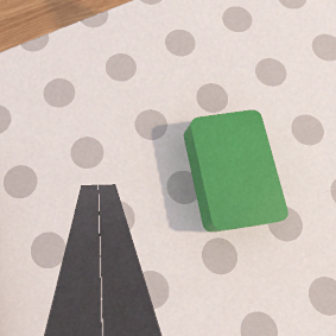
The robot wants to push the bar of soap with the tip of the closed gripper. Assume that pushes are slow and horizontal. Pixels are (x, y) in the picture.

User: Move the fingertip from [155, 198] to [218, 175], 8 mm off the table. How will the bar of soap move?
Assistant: It slides along with almost no turn.
